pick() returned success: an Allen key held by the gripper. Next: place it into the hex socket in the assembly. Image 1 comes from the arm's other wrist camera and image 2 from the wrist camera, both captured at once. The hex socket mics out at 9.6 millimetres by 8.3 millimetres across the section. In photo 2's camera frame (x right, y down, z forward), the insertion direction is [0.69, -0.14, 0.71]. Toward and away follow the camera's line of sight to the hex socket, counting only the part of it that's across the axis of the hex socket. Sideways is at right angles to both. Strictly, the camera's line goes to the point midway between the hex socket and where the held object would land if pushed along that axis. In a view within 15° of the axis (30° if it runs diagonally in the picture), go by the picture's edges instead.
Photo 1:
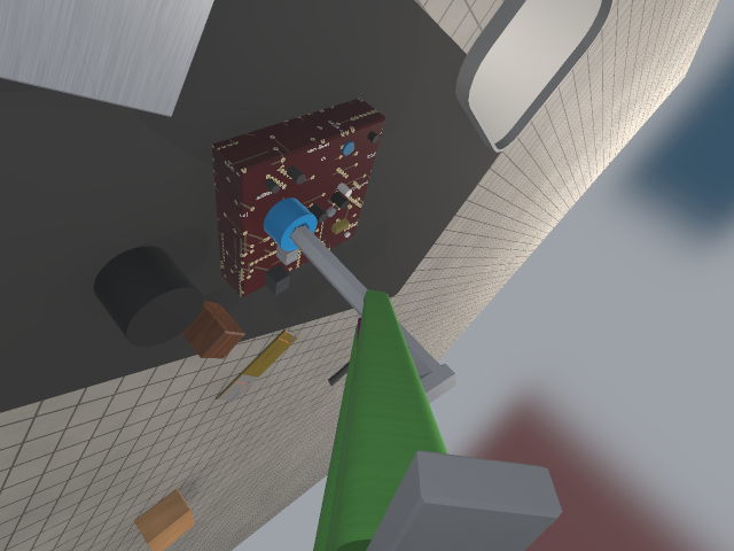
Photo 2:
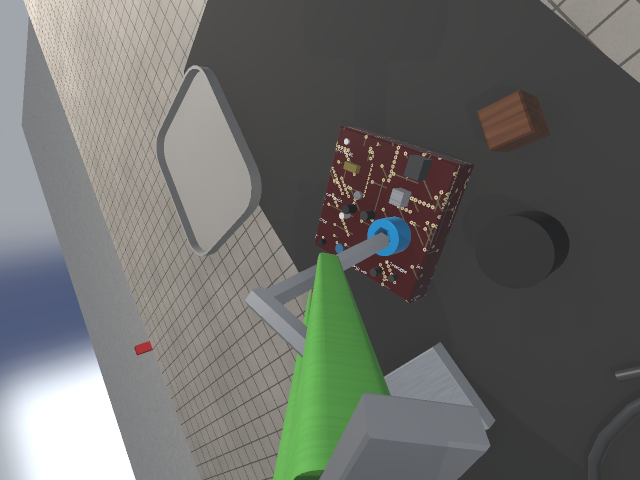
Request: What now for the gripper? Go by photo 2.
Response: Swing the Allen key's tail end 7.8° toward the top of the picture, pivoting on its tip. Twist it 9.9° anticlockwise, as seen from its tail end. Shift the Allen key 1.4 mm toward the top of the picture. Then guide it straight in.
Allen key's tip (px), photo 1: [298, 233]
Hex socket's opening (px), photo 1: [299, 233]
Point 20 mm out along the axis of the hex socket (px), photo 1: [330, 263]
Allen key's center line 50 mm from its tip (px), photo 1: [374, 314]
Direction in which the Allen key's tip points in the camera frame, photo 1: [-0.62, -0.63, 0.47]
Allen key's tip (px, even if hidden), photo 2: [382, 240]
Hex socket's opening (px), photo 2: [382, 237]
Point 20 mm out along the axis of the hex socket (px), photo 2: [358, 243]
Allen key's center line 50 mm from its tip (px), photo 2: [320, 272]
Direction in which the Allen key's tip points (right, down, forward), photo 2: [0.63, -0.27, 0.73]
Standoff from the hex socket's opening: 0.6 mm
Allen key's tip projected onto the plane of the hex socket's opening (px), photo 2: [383, 240]
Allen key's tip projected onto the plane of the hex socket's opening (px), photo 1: [297, 232]
